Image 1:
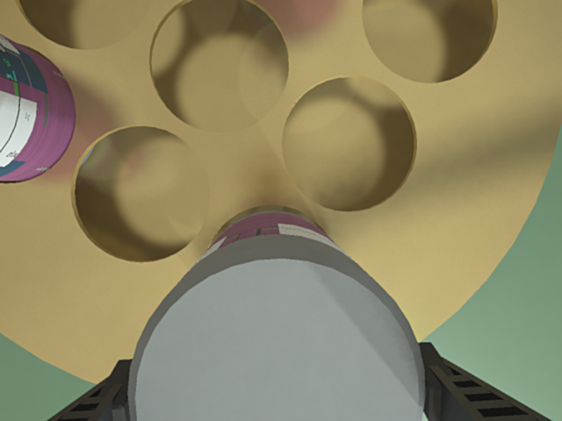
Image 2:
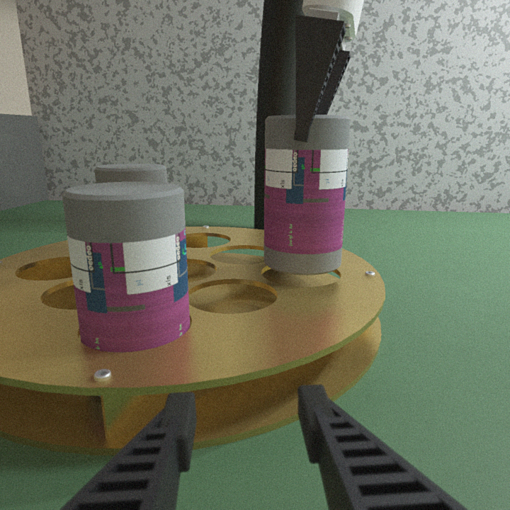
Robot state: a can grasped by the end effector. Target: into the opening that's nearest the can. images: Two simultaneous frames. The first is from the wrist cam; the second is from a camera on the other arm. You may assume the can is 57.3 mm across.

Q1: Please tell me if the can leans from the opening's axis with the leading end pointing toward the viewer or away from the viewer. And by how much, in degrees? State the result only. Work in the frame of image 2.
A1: 0.1° toward
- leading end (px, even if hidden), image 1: x=273, y=276
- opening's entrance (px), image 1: x=271, y=272
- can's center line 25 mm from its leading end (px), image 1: x=273, y=291
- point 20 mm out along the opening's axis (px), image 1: x=271, y=282
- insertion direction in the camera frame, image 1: [-0.04, -0.06, 1.00]
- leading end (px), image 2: x=302, y=263
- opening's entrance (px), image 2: x=300, y=272
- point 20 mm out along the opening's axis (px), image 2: x=301, y=247
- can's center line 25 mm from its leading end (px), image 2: x=303, y=231
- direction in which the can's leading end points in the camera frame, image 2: [0.00, 0.96, 0.28]
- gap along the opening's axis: 7 mm
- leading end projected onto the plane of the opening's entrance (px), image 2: x=301, y=272
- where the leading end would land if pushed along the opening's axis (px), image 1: x=273, y=273
